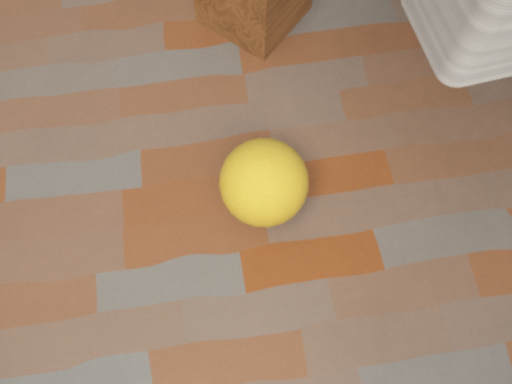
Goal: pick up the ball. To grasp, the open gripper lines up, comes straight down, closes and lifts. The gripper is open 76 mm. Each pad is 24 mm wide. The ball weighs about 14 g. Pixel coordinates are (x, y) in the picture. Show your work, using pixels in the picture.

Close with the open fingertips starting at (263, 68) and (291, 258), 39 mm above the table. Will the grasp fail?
Way in: clear.
Between the pads: nothing. They close 4 mm short of it.
Answer: Yes
